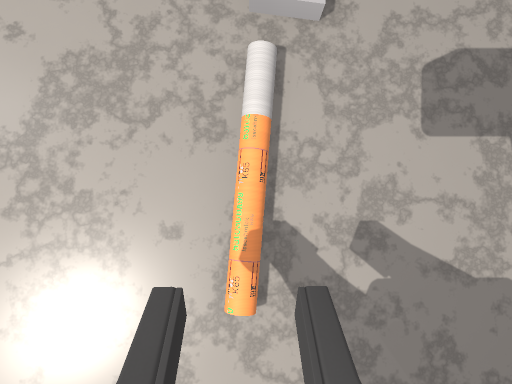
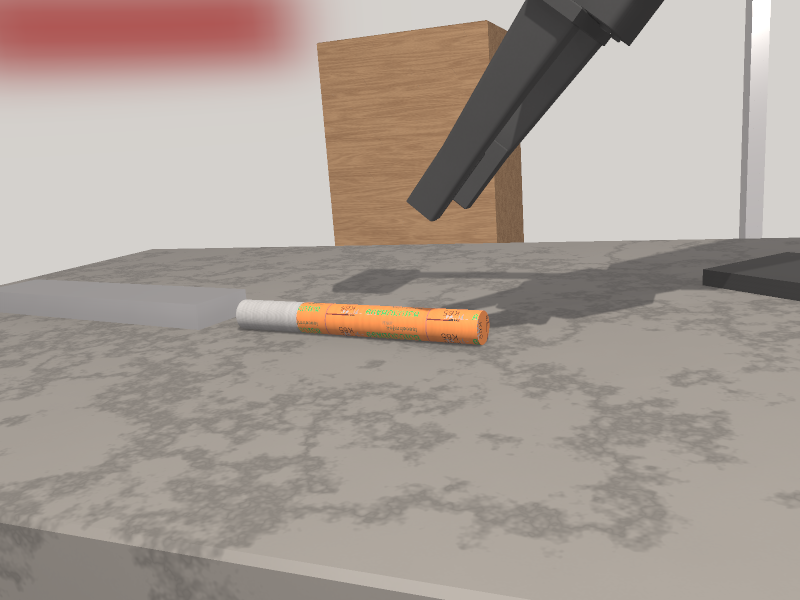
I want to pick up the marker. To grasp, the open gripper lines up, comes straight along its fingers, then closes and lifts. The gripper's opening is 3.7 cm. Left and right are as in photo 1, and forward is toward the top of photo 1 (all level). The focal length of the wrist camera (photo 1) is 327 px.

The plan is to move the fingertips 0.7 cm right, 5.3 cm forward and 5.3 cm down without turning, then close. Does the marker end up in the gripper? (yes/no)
yes

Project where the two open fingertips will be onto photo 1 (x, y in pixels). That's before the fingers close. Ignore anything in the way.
(220, 170) and (292, 170)

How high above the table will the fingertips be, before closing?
1.2 cm

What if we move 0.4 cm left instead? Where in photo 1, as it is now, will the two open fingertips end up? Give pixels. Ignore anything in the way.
(171, 301) and (282, 300)

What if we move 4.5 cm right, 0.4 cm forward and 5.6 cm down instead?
(294, 267) and (366, 267)

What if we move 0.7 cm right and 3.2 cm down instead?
(214, 284) and (300, 284)

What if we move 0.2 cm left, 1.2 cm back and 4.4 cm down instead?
(197, 307) and (277, 307)

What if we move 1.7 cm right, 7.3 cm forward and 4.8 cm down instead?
(240, 129) and (313, 130)

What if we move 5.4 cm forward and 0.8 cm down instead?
(192, 148) and (290, 149)

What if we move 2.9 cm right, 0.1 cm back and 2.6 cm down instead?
(266, 289) and (355, 288)
